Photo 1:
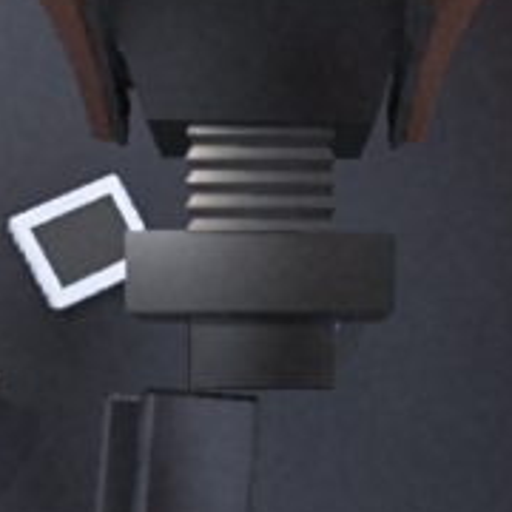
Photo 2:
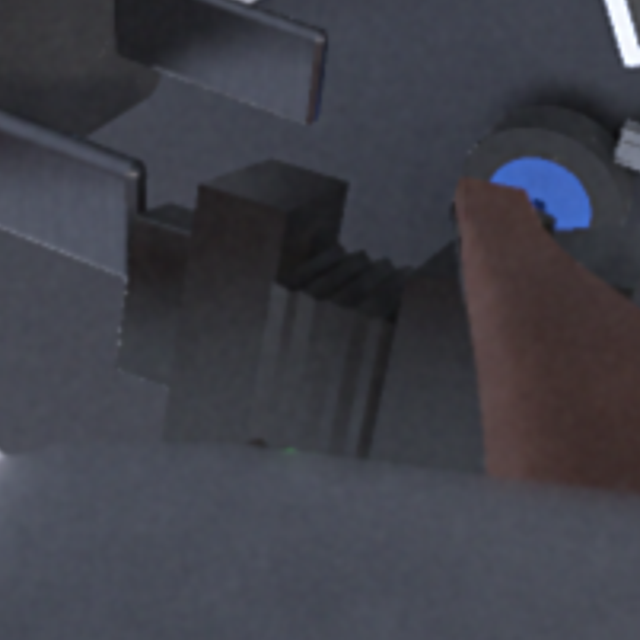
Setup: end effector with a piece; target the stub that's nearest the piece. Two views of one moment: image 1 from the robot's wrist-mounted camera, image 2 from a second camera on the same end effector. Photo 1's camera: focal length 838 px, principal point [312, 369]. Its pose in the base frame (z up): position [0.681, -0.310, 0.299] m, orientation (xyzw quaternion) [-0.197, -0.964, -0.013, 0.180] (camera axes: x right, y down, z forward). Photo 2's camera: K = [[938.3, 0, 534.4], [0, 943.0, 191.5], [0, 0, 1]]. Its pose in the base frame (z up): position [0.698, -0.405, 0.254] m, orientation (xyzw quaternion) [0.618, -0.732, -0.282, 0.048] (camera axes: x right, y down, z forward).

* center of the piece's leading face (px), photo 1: [262, 389]
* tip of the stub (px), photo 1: [203, 391]
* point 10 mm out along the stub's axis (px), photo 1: [207, 335]
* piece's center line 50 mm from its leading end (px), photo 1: [261, 112]
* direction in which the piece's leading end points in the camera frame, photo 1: [0.01, 1.00, -0.04]
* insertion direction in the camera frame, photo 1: [-0.07, 1.00, -0.07]
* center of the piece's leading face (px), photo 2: [141, 285]
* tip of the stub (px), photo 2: [142, 224]
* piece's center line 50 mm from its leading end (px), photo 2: [442, 386]
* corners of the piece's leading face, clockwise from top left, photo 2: [133, 213], [169, 201], [149, 349], [113, 370]
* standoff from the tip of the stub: 1 mm
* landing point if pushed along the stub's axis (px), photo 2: [134, 282]
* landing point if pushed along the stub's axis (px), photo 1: [261, 396]

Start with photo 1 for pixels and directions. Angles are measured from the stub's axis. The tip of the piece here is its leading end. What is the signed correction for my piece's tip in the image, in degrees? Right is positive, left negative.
-4°

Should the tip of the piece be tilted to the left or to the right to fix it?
The tip should be tilted to the left.

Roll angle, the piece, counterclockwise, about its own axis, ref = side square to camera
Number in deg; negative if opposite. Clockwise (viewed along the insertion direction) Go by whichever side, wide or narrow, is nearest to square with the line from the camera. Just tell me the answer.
0

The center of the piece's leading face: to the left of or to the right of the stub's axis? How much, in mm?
right, 10 mm

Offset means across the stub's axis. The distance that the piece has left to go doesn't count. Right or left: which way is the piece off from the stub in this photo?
It's off to the right.

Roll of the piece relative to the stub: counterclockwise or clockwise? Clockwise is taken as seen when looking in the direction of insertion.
clockwise

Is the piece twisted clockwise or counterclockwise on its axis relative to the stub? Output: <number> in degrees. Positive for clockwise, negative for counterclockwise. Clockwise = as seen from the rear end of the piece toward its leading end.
17

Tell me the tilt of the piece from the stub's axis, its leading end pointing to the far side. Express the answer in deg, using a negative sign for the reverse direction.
2

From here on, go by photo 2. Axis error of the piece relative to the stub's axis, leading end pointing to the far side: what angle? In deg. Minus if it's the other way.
4

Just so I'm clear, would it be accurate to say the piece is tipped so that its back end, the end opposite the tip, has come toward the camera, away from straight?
Yes
